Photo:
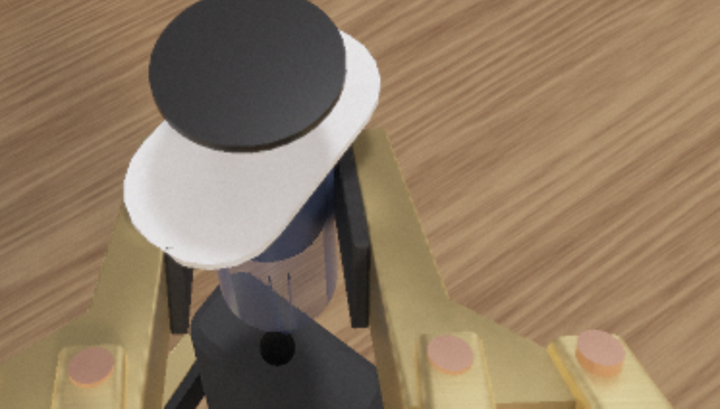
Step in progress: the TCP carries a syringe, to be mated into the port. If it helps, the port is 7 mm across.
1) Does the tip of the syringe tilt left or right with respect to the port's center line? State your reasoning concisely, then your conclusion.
Tip at (286, 326)
50 mm back along its center line: (266, 194)
If it were straight, that would be at (280, 192)
The difference has a component of 13.3 px left
At about 6.54 px/mm, that's 13.3 / 6.54 = 2.0 mm
Its rear end leans asin(2.0 / 50) = 2° that way, so its tip points right
So: Right
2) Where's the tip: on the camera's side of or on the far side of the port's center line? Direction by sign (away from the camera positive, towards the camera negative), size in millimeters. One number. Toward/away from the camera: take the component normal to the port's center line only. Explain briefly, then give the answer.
Tip at (286, 326), port at (277, 347)
Gap along the axis ≈ 1.9 mm
Pushed straight in, it lands at (286, 330)
Its miss has a component of 16.5 px away from the camera
Scale that way ≈ 5.29 px/mm
Offset = 16.5 / 5.29 = 3.1 mm
So: 3.1
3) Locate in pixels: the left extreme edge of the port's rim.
(259, 348)
